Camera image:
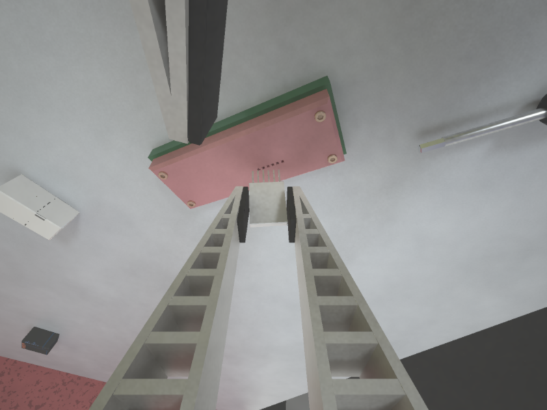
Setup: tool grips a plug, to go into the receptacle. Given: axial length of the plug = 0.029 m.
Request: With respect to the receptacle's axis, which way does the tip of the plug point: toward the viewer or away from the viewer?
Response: toward
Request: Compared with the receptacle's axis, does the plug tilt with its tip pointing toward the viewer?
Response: yes
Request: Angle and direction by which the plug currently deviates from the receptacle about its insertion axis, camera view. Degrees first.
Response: 23° clockwise
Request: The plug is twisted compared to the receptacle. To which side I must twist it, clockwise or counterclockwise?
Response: Counterclockwise
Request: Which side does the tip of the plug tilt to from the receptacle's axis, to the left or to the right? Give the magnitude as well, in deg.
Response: left, 4°
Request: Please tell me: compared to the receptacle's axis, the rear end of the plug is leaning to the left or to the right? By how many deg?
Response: right, 4°
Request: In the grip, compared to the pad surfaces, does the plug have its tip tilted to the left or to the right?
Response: left
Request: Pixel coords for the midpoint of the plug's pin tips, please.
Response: (265, 170)
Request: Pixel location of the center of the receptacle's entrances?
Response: (270, 165)
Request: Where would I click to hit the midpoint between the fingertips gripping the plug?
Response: (268, 197)
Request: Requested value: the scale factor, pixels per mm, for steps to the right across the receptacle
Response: 2.0
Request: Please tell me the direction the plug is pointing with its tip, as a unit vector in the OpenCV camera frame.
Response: [-0.06, -0.88, 0.47]
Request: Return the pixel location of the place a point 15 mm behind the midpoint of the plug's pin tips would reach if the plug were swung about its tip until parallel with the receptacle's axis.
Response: (265, 192)
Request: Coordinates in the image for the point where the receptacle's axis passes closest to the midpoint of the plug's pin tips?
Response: (270, 169)
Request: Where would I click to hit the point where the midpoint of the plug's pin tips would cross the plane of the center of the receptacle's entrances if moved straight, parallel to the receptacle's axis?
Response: (265, 166)
